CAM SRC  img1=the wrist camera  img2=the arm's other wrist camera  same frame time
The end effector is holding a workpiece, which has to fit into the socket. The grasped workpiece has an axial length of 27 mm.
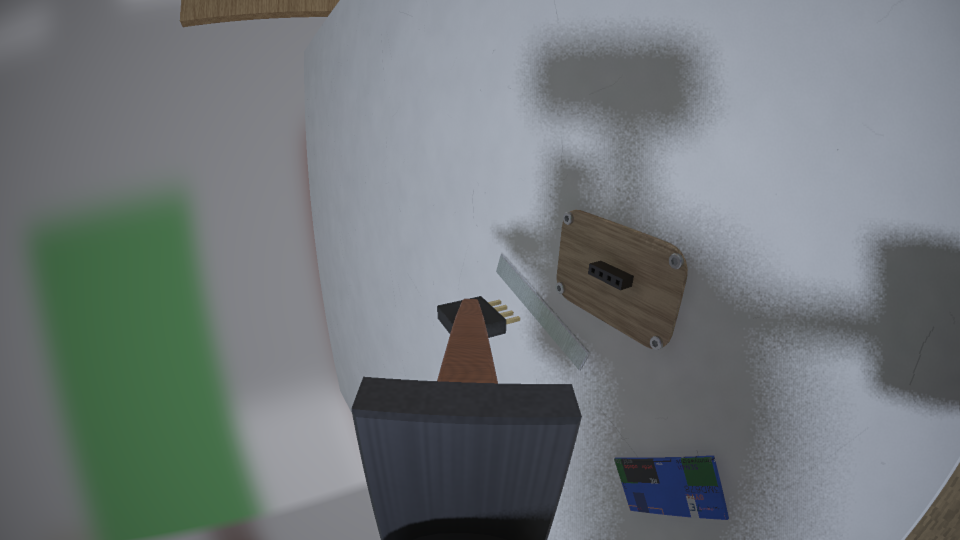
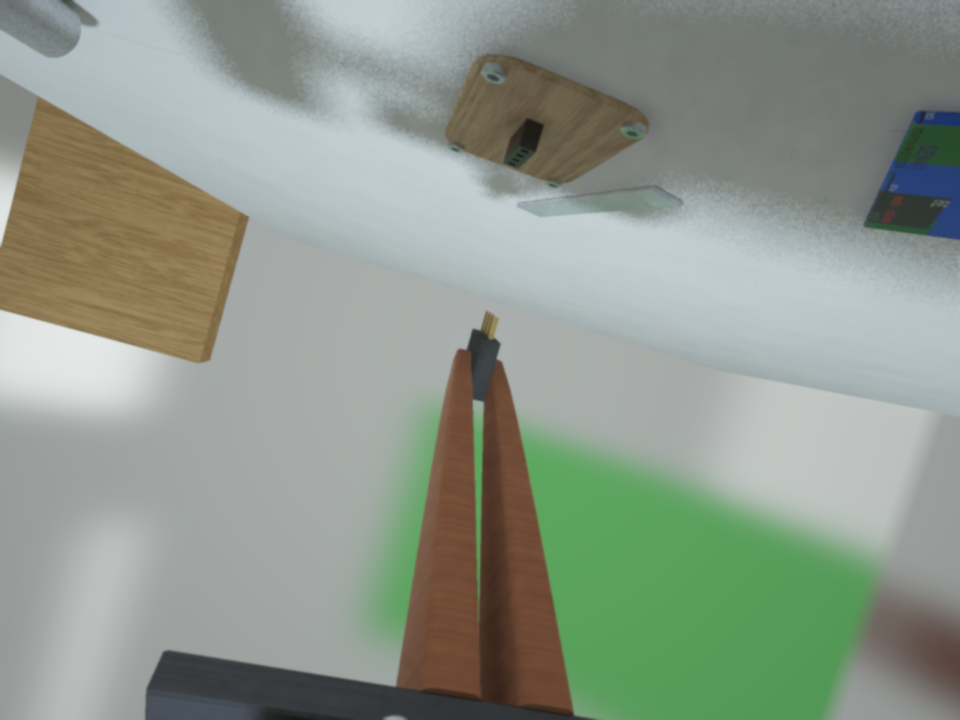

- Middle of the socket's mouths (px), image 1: x=604, y=276
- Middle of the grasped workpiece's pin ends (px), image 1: x=509, y=309
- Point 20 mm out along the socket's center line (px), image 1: x=573, y=285
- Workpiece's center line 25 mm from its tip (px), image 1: x=451, y=323
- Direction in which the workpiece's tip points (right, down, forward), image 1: [0.89, -0.18, 0.41]
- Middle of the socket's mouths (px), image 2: x=518, y=158
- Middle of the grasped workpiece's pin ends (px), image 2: x=492, y=313
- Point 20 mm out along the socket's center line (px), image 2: x=499, y=221
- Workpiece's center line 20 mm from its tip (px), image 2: x=475, y=372
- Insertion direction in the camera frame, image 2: [0.28, -0.96, -0.05]
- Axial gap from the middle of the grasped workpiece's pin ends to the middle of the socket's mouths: 47.6 mm
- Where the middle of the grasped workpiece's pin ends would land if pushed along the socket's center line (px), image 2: x=534, y=171
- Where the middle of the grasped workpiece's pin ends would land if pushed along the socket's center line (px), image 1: x=592, y=286
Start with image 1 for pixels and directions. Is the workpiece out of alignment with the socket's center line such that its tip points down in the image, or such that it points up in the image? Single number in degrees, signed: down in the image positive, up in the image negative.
+1.6
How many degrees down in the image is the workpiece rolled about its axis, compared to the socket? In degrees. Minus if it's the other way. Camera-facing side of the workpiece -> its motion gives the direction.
0.0
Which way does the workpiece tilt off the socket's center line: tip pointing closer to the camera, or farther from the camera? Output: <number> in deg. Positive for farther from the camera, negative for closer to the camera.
-6.0
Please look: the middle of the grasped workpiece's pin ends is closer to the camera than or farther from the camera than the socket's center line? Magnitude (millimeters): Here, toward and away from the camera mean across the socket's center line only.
Farther, 9.5 mm
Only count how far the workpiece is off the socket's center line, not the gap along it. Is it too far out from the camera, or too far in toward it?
Too far out from the camera, 9.5 mm.
